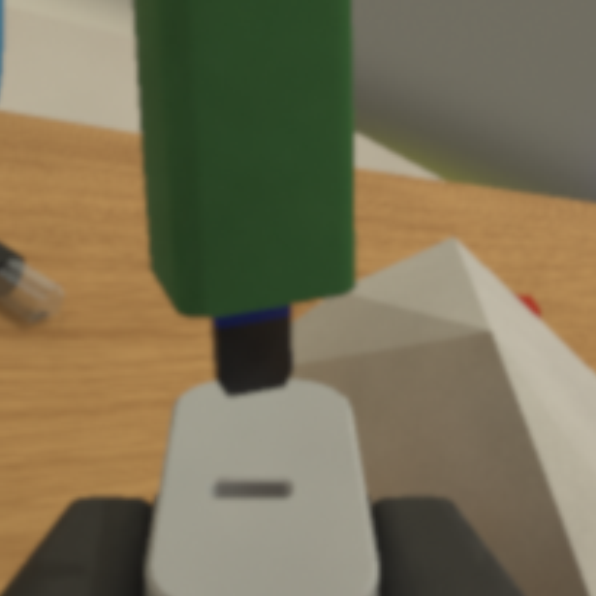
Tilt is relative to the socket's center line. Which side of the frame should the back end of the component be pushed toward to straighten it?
Right
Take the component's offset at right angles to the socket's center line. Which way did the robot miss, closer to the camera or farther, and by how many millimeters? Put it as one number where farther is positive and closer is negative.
-4 mm
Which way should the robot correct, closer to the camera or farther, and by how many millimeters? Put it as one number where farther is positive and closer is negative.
+4 mm
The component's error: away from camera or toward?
Toward the camera.
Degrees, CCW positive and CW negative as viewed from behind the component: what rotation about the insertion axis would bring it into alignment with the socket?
-18°
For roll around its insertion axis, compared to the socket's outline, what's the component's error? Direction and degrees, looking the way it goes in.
Counterclockwise 18°
